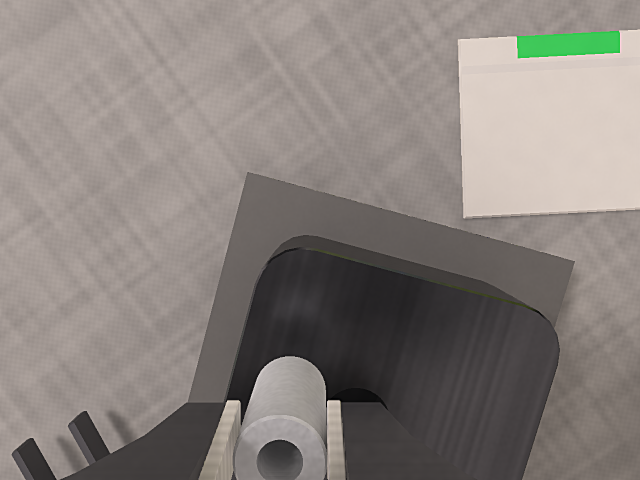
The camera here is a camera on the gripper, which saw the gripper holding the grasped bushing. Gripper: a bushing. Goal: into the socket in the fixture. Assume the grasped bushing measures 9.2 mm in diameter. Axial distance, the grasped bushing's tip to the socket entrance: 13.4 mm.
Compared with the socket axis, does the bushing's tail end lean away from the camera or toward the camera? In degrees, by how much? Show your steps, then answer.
If it were straight, the bushing would be seen about 19° from end-on
It's seen about 19° from end-on
Its tail end leans 19 - 19 = 0°
Answer: 0°

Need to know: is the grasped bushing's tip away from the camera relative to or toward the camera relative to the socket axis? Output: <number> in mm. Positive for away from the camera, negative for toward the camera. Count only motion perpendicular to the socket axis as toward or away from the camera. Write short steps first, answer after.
Tip at [290, 391], socket at [355, 421]
Gap along the axis ≈ 13.4 mm
Pushed straight in, it lands at [294, 361]
Its miss has a component of 61.7 px toward the camera
Scale that way ≈ 6.39 px/mm
Offset = 61.7 / 6.39 = 9.7 mm
Answer: -9.7
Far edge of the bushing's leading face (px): [291, 425]
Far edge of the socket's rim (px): [356, 454]
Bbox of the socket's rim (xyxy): [321, 388, 389, 454]
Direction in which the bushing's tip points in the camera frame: [0.00, -0.09, 1.00]
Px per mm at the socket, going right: 6.5
